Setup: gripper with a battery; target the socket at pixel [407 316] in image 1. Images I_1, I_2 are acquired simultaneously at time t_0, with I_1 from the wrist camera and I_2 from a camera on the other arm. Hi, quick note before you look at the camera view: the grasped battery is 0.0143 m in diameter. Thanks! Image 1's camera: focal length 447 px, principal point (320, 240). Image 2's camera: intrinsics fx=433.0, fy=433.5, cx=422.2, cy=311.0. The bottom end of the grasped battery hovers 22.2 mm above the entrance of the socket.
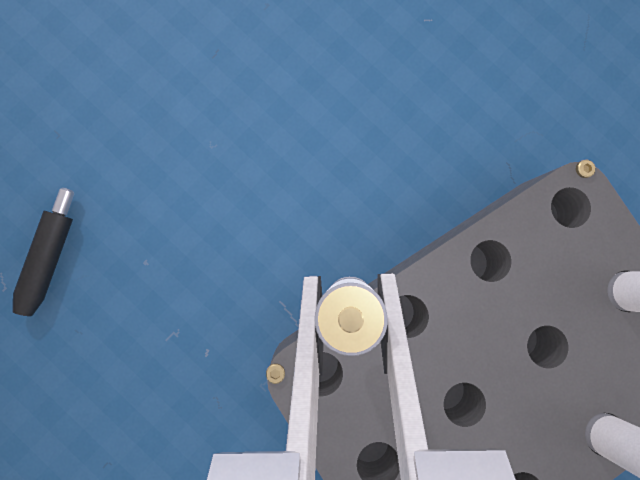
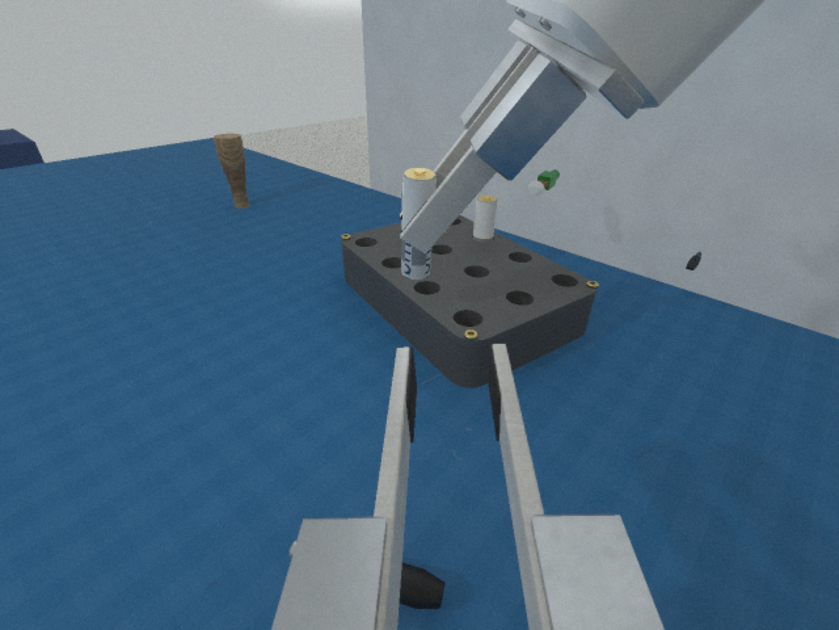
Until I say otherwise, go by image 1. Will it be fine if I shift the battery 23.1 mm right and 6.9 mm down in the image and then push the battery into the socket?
No. Tilt the battery's back end 6° right, pivoting on its tip. Then make that move, and slide it straight in.
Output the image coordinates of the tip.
(350, 300)
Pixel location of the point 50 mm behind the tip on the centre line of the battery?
(350, 319)
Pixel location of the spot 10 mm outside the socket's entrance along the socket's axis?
(414, 318)
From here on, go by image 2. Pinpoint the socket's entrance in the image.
(427, 287)
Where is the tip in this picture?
(415, 272)
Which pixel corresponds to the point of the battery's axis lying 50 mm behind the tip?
(419, 173)
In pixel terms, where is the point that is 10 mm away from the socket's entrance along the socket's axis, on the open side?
(427, 272)
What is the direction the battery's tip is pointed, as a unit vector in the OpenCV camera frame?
[-0.05, 0.77, 0.63]
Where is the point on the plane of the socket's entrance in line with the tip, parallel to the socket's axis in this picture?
(415, 309)
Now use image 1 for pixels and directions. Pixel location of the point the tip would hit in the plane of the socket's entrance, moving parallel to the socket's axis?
(343, 297)
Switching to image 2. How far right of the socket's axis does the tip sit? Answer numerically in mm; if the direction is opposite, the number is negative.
-6.2
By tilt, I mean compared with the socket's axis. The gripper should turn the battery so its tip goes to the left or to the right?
So the tip goes to the right.
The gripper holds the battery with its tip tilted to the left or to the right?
The tip is tilted to the left.
